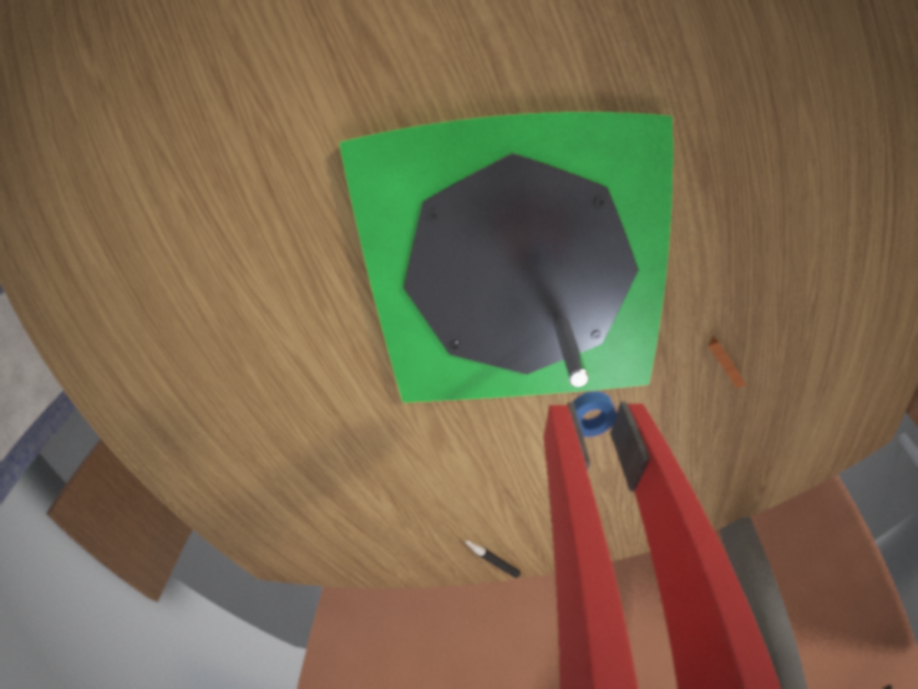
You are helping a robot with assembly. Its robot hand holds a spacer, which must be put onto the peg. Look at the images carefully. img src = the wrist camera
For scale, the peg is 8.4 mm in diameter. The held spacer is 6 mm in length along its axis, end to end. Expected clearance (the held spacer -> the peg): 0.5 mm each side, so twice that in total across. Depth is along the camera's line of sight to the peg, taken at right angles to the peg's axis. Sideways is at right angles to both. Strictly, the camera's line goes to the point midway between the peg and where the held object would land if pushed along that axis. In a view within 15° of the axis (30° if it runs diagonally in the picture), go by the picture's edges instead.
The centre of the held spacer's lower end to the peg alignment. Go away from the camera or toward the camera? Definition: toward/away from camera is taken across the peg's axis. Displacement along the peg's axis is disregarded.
away
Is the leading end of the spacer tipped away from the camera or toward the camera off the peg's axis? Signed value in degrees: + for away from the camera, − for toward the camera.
0
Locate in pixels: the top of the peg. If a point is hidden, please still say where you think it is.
(579, 379)
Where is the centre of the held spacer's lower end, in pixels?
(589, 409)
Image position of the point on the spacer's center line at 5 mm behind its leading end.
(593, 418)
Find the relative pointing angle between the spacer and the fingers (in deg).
0
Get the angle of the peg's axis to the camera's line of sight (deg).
40
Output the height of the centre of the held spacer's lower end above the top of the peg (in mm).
24.2
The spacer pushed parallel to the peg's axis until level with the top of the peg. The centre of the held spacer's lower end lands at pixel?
(577, 368)
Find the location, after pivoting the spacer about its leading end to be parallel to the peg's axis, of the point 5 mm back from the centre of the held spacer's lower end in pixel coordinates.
(592, 418)
